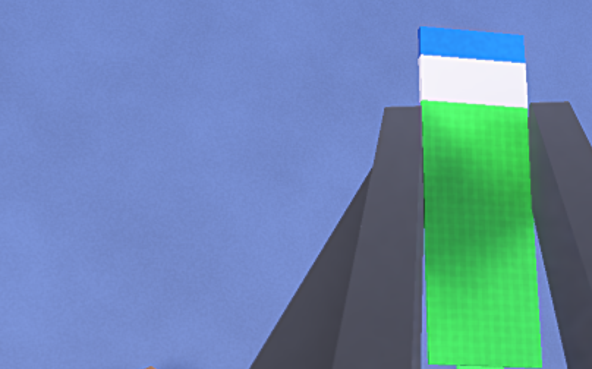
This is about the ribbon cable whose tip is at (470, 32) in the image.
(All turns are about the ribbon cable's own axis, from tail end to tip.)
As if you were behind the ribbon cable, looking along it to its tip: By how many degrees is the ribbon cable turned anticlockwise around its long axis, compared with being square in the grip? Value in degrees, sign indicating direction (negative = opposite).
-17
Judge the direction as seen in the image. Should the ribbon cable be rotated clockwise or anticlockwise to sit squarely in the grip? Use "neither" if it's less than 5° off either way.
anticlockwise
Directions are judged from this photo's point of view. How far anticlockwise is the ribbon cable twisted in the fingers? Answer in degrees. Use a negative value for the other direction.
-17
